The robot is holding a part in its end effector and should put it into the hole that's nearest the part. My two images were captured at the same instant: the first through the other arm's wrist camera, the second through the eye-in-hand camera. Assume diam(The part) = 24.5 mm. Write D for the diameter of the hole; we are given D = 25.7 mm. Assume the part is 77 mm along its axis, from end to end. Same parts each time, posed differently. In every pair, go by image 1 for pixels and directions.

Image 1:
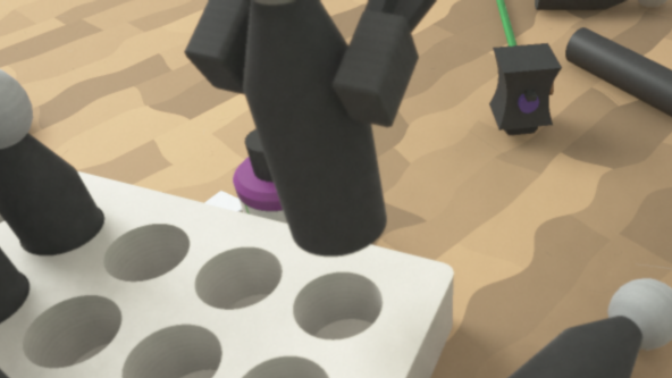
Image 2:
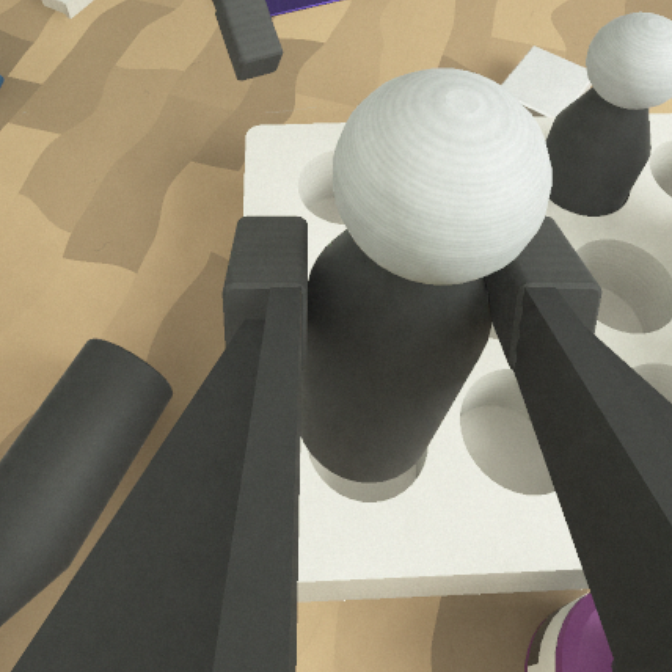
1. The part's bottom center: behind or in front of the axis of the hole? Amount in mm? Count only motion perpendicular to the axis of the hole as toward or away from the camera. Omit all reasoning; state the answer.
2.1 mm behind
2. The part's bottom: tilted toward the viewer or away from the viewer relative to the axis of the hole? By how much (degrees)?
2.0° toward
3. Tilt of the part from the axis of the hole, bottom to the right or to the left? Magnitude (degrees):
2.8° right
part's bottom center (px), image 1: (339, 225)
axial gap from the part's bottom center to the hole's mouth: 27.5 mm

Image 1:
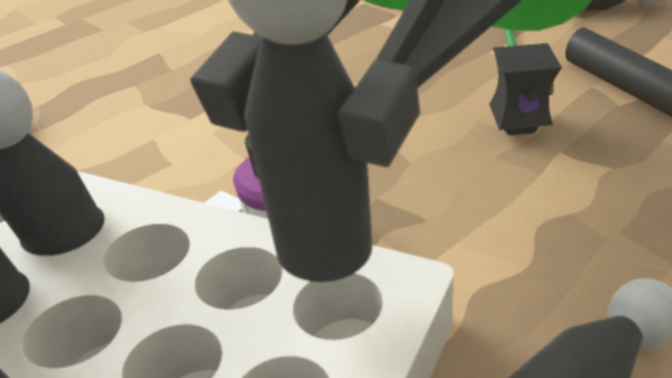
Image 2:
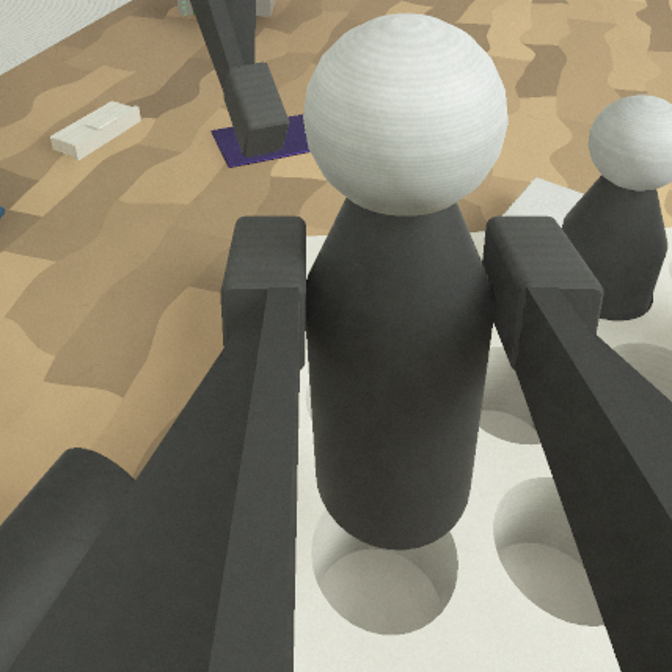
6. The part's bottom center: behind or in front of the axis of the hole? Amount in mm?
0.2 mm in front
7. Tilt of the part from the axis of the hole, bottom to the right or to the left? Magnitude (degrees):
2.8° left
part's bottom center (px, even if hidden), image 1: (325, 248)
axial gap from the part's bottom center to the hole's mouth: 22.4 mm

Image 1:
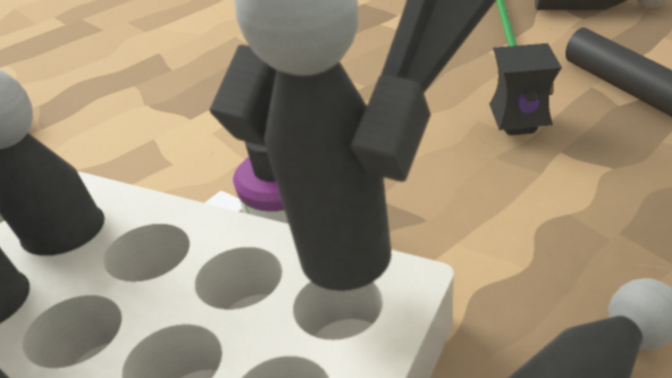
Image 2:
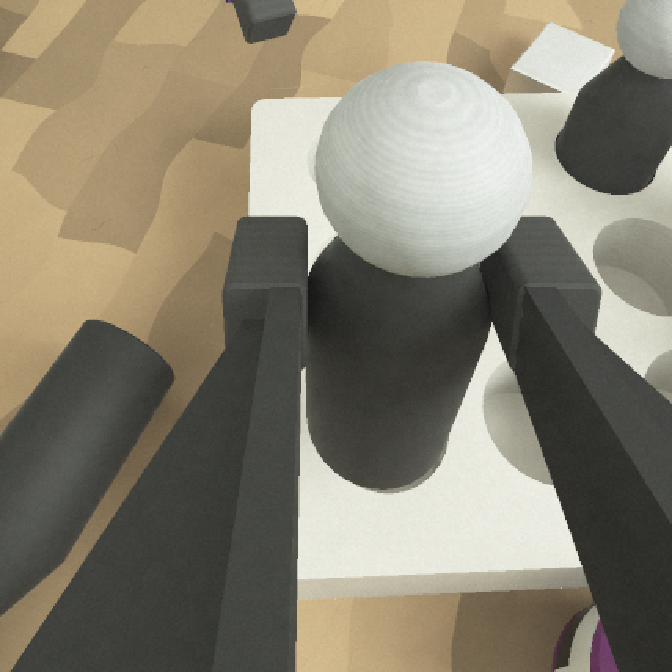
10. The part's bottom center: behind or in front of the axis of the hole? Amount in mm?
1.7 mm behind
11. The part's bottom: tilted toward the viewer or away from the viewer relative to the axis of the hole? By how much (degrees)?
2.0° away
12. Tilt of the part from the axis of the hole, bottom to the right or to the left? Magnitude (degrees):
0.8° right
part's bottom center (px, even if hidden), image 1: (346, 257)
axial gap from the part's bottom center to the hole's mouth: 16.3 mm

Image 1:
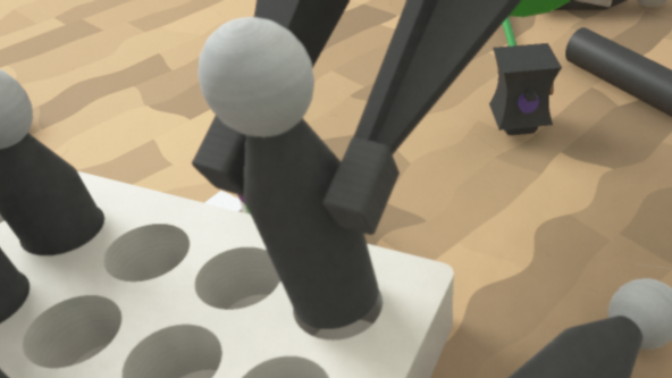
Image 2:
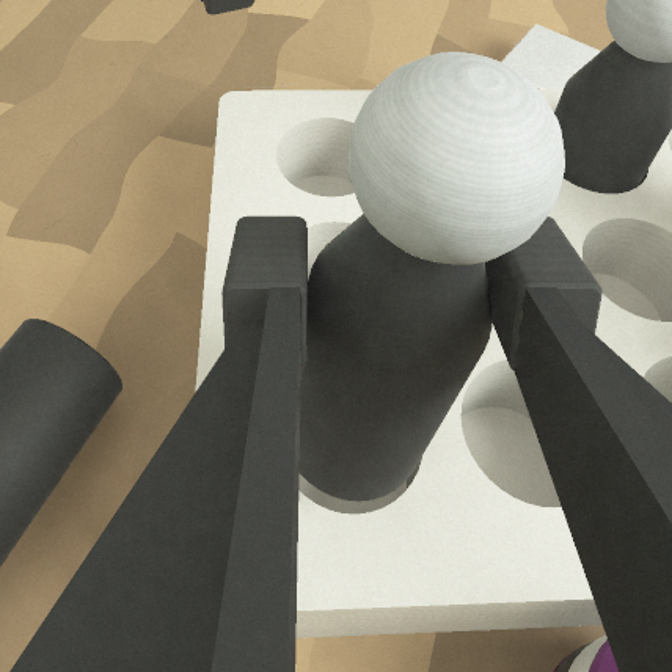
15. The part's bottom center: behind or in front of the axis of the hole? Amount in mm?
0.0 mm
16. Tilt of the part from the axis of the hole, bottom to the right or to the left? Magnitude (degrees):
5.5° right
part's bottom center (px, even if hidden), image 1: (336, 296)
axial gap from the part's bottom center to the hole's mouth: 3.6 mm

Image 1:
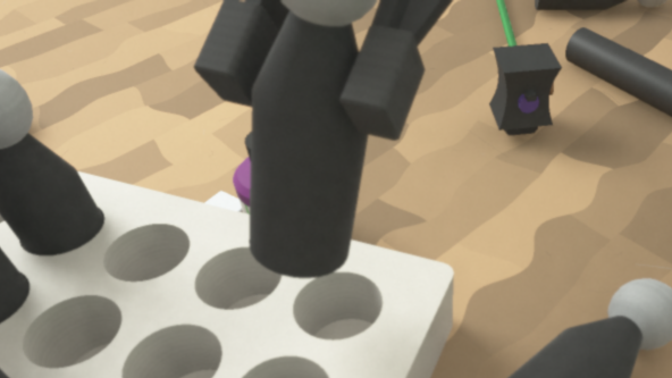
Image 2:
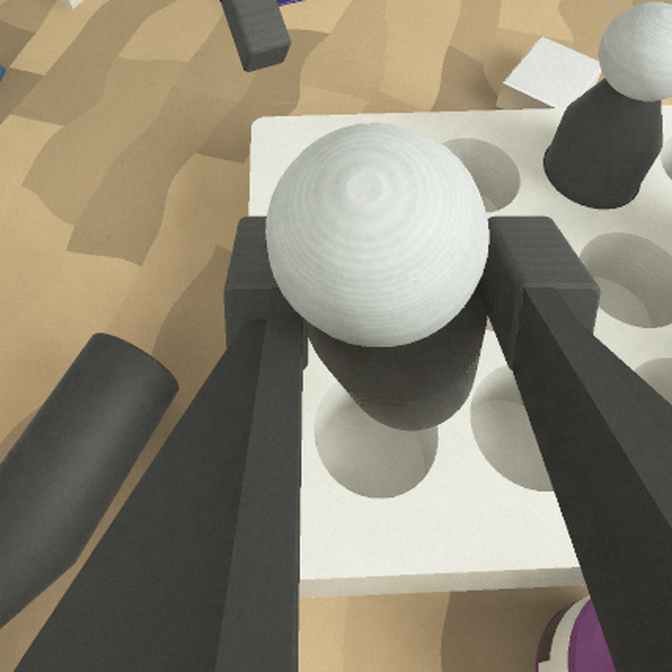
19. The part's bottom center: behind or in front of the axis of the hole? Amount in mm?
1.0 mm in front
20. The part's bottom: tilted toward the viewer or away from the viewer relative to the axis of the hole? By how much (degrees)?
3.1° toward
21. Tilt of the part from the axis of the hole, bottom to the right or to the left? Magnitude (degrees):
15.0° left
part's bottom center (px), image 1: (299, 247)
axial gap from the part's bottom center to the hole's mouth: 25.3 mm

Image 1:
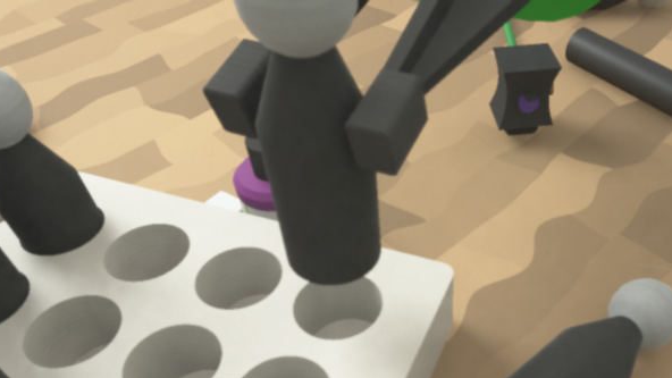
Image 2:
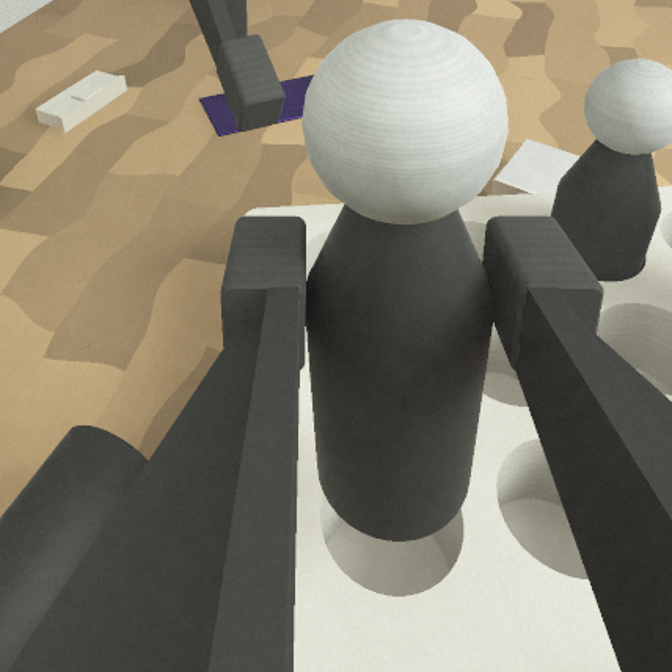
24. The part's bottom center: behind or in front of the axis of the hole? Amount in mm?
0.7 mm behind
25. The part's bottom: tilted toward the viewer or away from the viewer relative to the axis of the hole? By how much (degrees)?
1.4° away
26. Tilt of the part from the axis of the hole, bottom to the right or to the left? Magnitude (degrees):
1.8° left
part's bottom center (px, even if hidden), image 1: (334, 251)
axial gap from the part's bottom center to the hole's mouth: 19.9 mm
